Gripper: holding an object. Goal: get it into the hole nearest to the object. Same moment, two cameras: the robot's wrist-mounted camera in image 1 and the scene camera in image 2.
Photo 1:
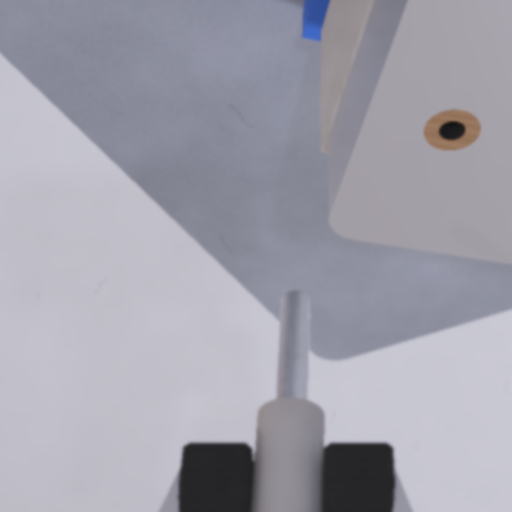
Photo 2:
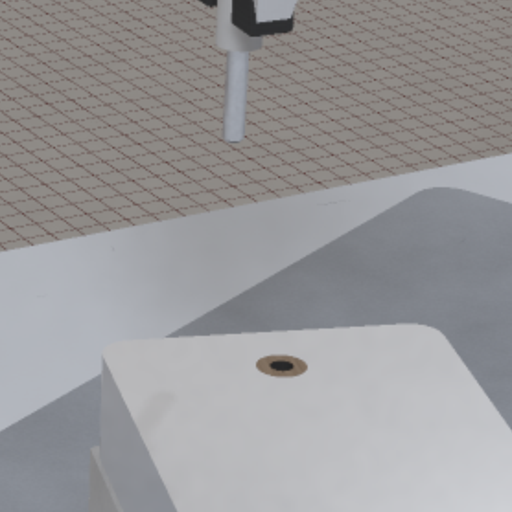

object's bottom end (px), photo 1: [295, 296]
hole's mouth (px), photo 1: [452, 130]
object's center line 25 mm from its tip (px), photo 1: [289, 468]
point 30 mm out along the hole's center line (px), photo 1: [471, 279]
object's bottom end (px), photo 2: [232, 140]
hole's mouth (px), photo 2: [281, 366]
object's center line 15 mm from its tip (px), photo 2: [237, 60]
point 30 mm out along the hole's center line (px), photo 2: [290, 209]
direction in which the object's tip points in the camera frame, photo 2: [-0.07, 0.88, 0.47]
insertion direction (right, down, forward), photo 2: [-0.06, 0.88, 0.48]
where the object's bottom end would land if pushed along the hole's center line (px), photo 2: [224, 312]
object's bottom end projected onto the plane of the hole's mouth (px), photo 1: [301, 125]

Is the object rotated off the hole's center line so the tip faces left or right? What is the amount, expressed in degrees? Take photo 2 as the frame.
left, 1°

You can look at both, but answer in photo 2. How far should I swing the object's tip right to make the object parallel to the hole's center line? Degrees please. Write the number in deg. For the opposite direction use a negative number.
+1

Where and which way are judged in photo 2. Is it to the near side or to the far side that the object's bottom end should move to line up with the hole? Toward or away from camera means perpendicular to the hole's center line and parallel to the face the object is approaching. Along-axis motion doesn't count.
near side
